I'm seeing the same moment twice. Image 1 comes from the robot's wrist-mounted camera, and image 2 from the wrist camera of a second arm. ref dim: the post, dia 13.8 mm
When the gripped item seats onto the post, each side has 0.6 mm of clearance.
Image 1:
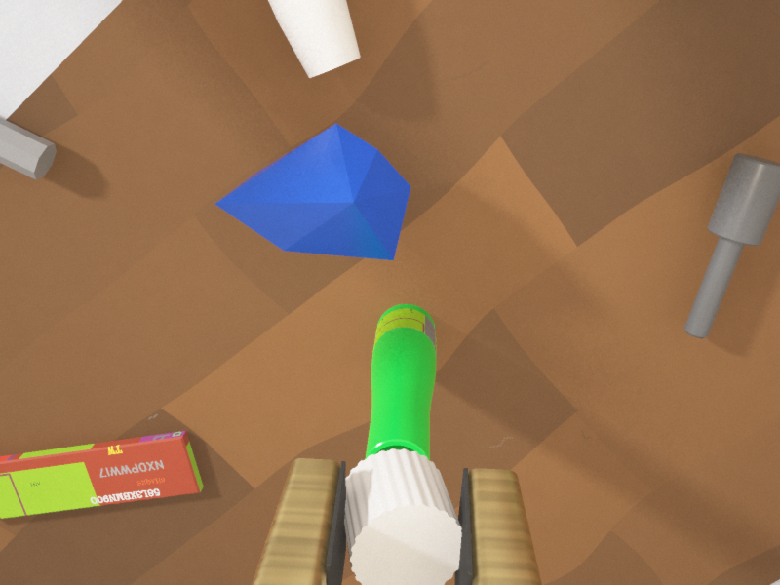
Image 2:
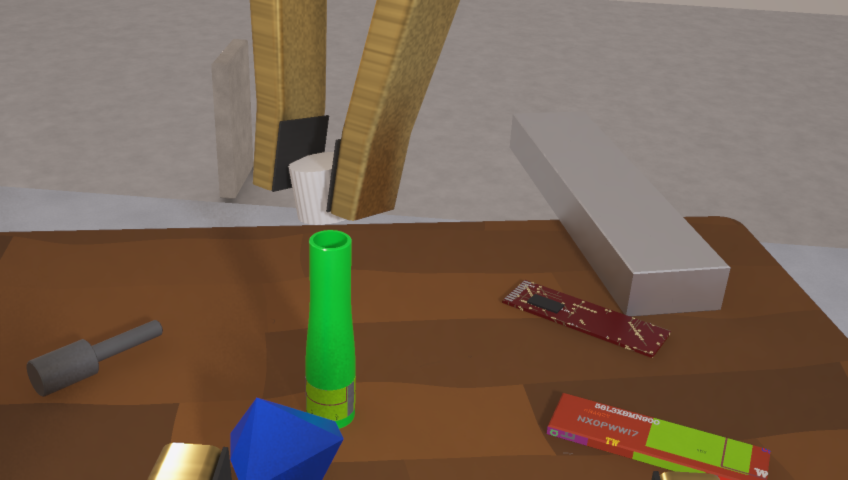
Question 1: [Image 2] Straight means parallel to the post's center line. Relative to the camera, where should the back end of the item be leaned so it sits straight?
Toward the camera

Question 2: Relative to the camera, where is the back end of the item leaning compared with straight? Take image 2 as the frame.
Away from the camera

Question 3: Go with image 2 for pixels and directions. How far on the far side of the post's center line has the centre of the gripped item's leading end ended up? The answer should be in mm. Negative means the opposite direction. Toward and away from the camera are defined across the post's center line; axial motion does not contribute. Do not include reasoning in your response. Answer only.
-1.1

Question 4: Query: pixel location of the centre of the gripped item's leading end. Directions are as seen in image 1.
[392, 494]

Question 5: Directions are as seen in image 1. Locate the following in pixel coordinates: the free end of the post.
[397, 468]

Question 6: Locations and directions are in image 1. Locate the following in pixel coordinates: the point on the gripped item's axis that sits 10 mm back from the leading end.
[401, 526]

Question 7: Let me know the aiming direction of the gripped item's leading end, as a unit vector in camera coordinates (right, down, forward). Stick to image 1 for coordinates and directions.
[-0.16, -0.35, 0.92]

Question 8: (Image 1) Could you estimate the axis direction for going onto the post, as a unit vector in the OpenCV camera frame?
[0.04, -0.34, 0.94]

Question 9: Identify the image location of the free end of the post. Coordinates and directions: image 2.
[330, 239]

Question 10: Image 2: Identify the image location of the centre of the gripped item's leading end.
[329, 212]

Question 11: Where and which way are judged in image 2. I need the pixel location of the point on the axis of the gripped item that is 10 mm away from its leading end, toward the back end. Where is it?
[324, 183]

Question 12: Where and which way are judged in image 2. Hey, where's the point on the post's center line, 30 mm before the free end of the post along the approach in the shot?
[330, 155]

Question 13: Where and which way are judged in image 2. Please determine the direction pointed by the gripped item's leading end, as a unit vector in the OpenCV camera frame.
[0.12, 0.92, 0.37]

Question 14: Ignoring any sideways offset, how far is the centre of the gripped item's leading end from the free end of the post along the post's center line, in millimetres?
10.4 mm

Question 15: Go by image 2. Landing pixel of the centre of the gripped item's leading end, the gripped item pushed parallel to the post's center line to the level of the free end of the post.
[329, 241]

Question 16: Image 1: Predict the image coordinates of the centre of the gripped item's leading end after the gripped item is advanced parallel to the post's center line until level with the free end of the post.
[394, 464]

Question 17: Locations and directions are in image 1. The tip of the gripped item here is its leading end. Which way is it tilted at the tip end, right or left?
left
